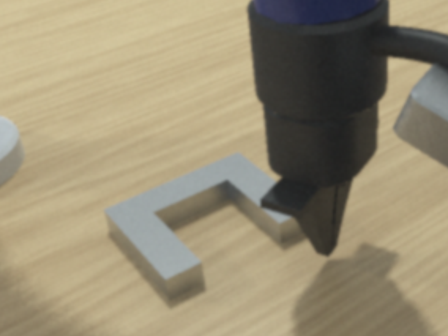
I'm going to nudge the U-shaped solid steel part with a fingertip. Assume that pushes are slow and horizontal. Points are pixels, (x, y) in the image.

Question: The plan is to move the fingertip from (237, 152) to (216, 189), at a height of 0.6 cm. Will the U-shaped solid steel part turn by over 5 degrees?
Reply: Yes
